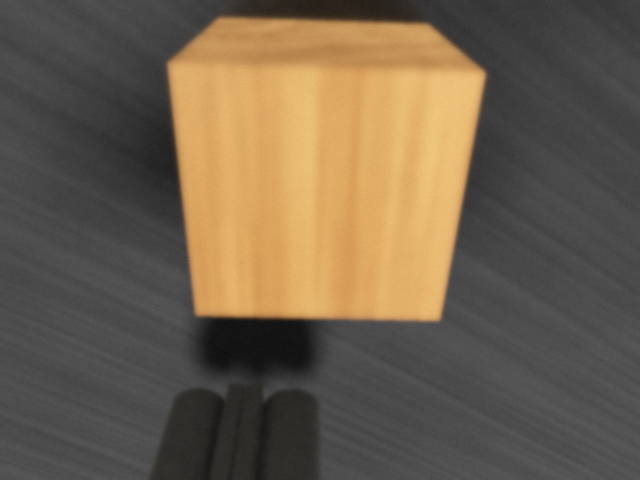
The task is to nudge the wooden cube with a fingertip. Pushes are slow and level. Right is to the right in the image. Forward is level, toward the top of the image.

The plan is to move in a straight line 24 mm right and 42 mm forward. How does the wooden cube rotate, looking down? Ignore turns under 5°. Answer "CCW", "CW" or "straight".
CCW
